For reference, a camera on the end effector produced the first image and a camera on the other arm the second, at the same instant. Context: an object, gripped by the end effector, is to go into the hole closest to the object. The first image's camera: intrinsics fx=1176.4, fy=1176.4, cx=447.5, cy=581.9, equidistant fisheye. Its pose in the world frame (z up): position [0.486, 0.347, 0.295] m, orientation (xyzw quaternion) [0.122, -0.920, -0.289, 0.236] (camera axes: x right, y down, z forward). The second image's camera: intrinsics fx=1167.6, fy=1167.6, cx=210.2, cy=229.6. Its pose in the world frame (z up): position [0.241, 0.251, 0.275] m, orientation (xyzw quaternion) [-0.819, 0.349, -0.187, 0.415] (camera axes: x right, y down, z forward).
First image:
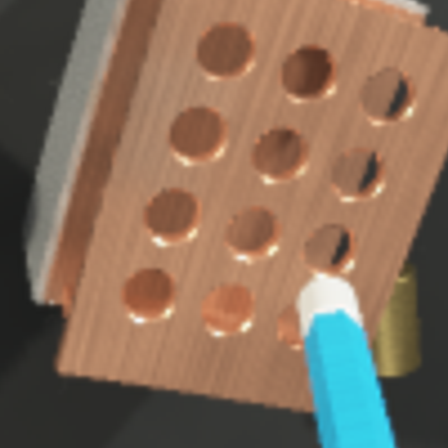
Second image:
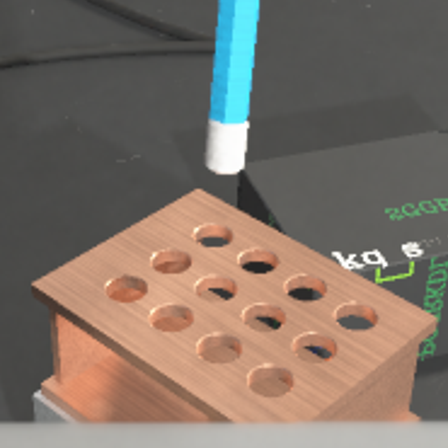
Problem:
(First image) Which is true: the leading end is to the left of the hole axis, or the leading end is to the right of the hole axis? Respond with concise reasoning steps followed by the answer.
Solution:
Leading end at (326, 300), hole at (253, 234)
Gap along the axis ≈ 39.2 mm
Pushed straight in, it lands at (269, 220)
Its miss has a component of 16.6 px right
Scale that way ≈ 5.14 px/mm
Offset = 16.6 / 5.14 = 3.2 mm
Answer: right

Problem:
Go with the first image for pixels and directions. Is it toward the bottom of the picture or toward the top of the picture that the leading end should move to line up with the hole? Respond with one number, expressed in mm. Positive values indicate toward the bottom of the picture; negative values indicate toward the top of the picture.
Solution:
2.3
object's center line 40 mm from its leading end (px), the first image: (353, 425)
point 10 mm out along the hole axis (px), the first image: (265, 252)
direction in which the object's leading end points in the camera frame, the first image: [-0.18, -0.62, 0.76]
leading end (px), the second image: (223, 168)
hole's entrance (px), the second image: (216, 288)
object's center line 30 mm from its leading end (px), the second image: (235, 45)
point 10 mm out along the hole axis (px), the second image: (216, 257)
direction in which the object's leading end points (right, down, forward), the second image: [-0.08, 0.90, 0.43]
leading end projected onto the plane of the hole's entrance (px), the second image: (220, 297)

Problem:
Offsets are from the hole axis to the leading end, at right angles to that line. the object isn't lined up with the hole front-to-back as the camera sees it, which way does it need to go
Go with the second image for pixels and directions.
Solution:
back, away from the camera

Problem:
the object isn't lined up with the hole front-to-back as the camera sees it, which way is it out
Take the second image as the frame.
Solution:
forward, toward the camera
